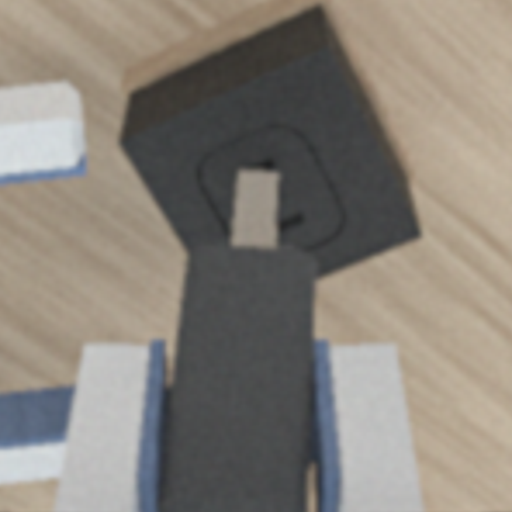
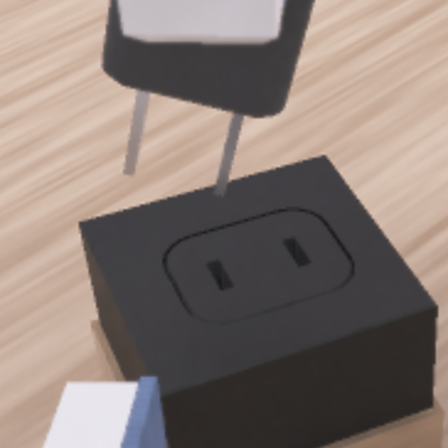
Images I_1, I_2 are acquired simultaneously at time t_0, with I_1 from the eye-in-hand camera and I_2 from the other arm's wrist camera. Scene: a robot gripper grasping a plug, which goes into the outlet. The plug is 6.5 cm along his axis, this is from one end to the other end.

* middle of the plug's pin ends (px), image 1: (258, 201)
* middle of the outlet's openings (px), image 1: (272, 197)
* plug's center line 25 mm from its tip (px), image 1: (249, 319)
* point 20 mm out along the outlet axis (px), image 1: (274, 255)
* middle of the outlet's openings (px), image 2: (258, 263)
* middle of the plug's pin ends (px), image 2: (176, 172)
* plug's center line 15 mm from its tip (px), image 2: (193, 90)
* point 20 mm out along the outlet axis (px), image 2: (249, 157)
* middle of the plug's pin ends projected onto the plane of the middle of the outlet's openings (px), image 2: (190, 273)
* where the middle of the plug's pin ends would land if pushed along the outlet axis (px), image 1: (257, 148)

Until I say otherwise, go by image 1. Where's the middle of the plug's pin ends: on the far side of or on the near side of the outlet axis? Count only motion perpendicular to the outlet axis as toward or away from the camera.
near side

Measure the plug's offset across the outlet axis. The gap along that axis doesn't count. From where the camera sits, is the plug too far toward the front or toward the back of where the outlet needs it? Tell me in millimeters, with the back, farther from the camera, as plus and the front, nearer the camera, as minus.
-10.2 mm

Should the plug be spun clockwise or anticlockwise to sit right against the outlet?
anticlockwise

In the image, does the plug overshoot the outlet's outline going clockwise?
Yes.

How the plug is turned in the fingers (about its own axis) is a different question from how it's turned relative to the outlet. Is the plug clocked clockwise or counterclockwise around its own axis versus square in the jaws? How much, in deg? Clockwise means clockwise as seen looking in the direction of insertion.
0°

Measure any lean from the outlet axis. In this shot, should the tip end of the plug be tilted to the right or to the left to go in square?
It should be tilted to the left.

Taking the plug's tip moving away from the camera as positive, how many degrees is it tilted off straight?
-16°

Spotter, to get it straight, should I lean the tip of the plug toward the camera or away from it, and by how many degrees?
Away from the camera, 16°

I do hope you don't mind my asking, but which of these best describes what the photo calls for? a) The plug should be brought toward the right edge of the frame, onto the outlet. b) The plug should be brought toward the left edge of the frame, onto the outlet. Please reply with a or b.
a
